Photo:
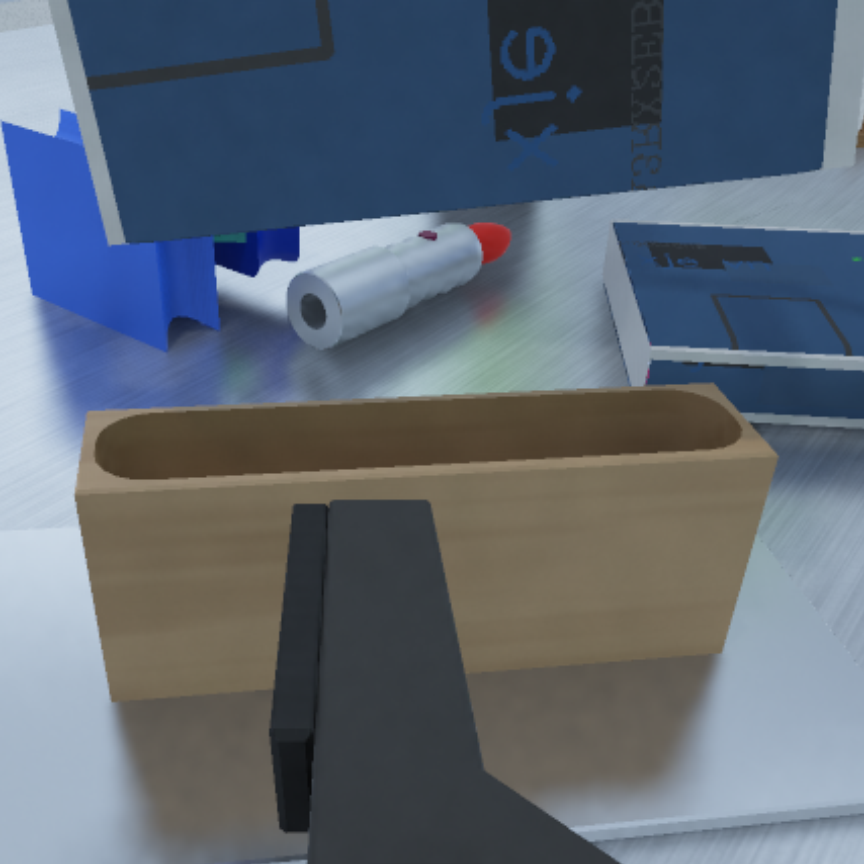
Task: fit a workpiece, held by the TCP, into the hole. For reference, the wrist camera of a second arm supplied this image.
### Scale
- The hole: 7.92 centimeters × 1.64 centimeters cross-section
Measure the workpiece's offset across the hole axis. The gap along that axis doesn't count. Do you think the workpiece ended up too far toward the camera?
No
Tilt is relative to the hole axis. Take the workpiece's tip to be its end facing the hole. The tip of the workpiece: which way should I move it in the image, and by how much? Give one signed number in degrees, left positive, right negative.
8.7°
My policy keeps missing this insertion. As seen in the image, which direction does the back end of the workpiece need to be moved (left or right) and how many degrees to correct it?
Right, 8.7 degrees
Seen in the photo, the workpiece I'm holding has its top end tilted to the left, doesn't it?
Yes
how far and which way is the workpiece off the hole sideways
2 mm right
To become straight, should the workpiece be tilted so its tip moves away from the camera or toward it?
It should be tilted so its tip moves away from the camera.
